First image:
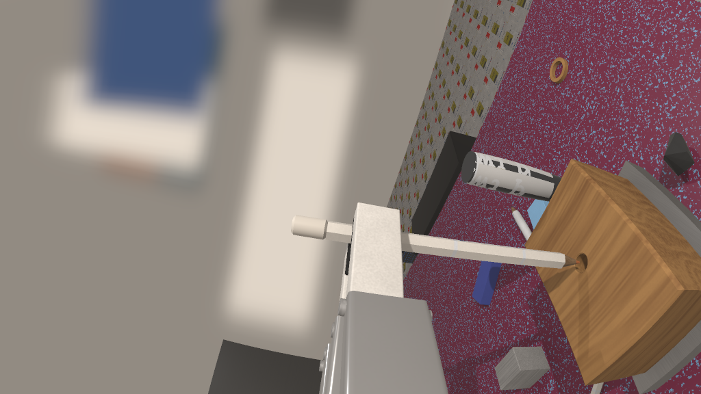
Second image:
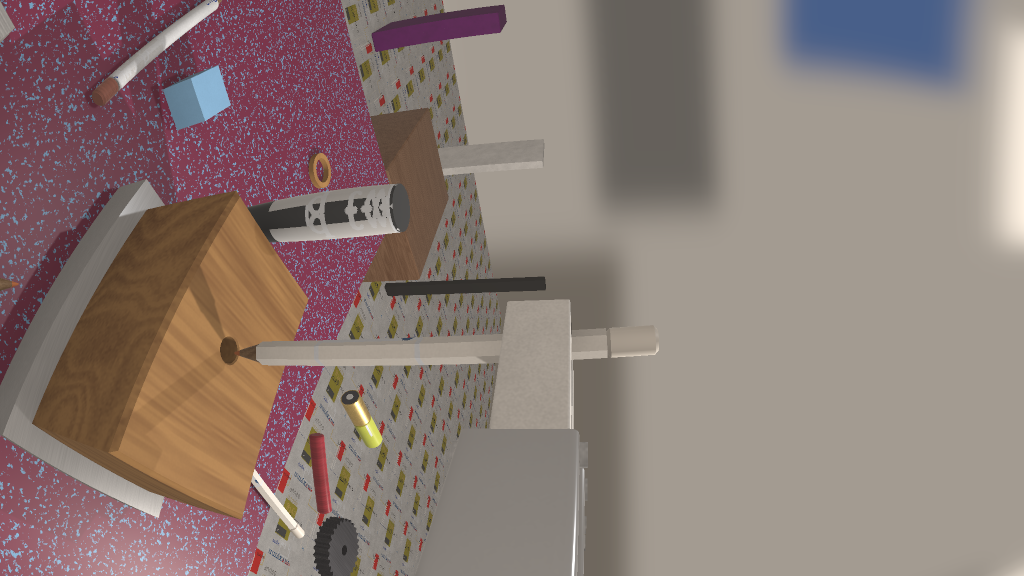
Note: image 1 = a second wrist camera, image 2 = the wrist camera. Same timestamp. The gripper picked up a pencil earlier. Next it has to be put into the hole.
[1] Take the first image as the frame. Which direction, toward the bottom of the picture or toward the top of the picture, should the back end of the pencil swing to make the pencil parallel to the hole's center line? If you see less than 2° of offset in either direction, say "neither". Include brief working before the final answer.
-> Leading end at [579, 262]
50 mm back along its center line: [500, 254]
If it were straight, that would be at [502, 251]
The difference has a component of 2.8 px toward the bottom of the picture
At about 2.24 px/mm, that's 2.8 / 2.24 = 1.2 mm
Its back end leans asin(1.2 / 50) = 1° that way, so its leading end points toward the top of the picture
=> neither
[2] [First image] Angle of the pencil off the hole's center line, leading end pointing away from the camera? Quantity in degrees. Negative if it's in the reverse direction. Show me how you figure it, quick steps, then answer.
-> If it were straight, the pencil would be seen about 45° from end-on
It's seen about 47° from end-on
Its back end leans 47 - 45 = 2° further from the camera, so its leading end points nearer to the camera
=> -2
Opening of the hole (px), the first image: [580, 263]
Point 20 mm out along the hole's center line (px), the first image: [553, 259]
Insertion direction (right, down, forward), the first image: [0.98, 0.18, 0.05]
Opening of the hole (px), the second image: [229, 350]
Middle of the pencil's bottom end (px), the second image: [235, 353]
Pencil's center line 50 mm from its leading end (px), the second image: [350, 352]
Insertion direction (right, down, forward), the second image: [-0.99, 0.04, 0.14]
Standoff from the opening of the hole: 2.2 mm
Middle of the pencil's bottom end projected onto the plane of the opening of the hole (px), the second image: [230, 352]
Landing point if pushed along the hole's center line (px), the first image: [582, 262]
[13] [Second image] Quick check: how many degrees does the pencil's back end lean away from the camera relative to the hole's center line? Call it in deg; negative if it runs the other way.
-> -2
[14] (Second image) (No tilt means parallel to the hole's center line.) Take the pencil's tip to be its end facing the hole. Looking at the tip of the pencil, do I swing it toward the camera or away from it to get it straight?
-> Toward
